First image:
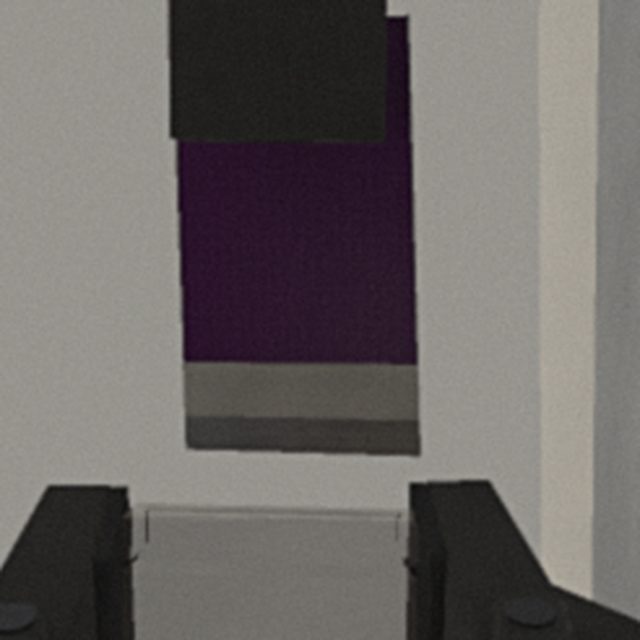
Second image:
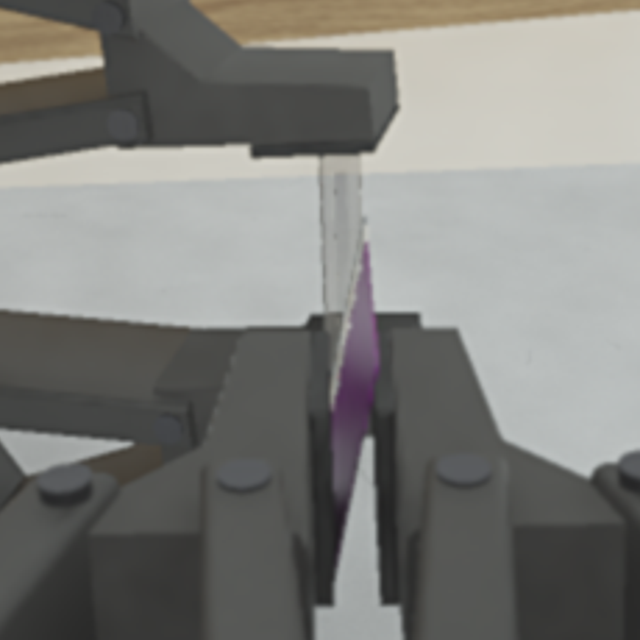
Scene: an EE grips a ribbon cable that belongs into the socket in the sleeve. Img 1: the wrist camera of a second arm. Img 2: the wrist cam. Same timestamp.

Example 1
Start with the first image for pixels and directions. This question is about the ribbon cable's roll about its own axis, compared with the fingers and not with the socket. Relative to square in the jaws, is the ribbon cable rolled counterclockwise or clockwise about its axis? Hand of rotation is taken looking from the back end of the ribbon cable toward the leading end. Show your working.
Across its leading end, its midline runs from [191, 449] to [415, 456]
Square in the fingers, that would run from [185, 454] to [417, 451]
So it's rolled about 12° clockwise
Final answer: clockwise
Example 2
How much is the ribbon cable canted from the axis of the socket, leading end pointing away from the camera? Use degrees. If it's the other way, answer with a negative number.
0
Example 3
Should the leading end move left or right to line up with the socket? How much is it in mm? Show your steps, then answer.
Leading end at [300, 452], socket at [270, 511]
Gap along the axis ≈ 6.6 mm
Pushed straight in, it lands at [300, 511]
Its miss has a component of 29.2 px right
Scale that way ≈ 9.0 px/mm
Offset = 29.2 / 9.0 = 3.2 mm
Final answer: left, 3.2 mm
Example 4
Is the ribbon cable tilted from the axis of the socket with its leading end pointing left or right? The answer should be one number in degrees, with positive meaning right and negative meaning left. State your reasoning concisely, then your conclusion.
Leading end at [300, 452]
30 mm back along its center line: [292, 183]
If it were straight, that would be at [302, 183]
The difference has a component of 10.0 px left
At about 9.12 px/mm, that's 10.0 / 9.12 = 1.1 mm
Its back end leans asin(1.1 / 30) = 2° that way, so its leading end points right
Final answer: 2
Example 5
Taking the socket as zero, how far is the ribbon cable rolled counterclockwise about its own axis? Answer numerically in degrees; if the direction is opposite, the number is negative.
-12
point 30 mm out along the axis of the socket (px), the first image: [272, 243]
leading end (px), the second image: [347, 308]
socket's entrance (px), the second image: [342, 267]
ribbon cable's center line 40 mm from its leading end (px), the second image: [351, 451]
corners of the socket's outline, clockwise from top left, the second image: [333, 172], [346, 172], [351, 359], [339, 359]
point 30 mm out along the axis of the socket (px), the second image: [345, 365]
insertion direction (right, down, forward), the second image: [0.02, -0.24, 0.97]
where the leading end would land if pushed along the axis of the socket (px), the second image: [346, 289]
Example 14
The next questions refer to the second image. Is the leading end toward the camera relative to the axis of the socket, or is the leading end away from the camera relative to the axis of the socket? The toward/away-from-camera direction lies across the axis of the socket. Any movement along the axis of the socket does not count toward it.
away
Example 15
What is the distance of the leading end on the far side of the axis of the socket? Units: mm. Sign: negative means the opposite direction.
3.2
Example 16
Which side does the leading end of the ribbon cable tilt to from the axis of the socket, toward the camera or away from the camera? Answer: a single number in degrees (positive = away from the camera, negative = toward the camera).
2
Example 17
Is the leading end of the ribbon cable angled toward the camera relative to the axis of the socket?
no
